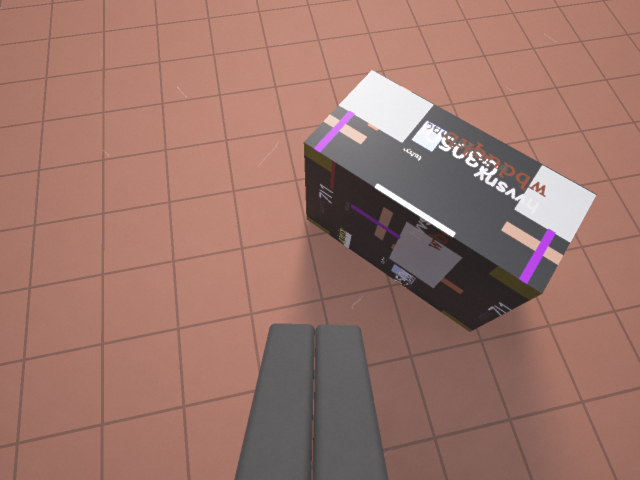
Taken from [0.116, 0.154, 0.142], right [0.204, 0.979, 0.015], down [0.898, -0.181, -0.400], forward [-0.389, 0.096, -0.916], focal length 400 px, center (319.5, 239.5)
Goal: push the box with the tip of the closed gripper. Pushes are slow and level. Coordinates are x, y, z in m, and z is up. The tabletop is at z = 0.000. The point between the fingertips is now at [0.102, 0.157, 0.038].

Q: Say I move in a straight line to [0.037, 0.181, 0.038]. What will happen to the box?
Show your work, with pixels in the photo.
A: The push goes from [314, 353] to [348, 133].
In the photo, it goes mostly up.
The center of mass is at [424, 209]. Projected to the push's height, it's at [435, 187].
The push's line passes left of the center of mass.
Pushing up, left of the center of mass, turns it clockwise.
Answer: It slides, and turns clockwise by about 35° (seen from above).

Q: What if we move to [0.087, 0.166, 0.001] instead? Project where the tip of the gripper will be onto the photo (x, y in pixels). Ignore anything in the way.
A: [330, 320]

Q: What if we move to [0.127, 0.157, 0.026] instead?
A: [334, 458]

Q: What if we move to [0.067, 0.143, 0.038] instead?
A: [242, 238]

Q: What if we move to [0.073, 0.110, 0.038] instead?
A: [121, 280]

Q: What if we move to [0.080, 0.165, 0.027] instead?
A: [327, 279]

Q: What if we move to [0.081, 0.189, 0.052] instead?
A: [421, 232]
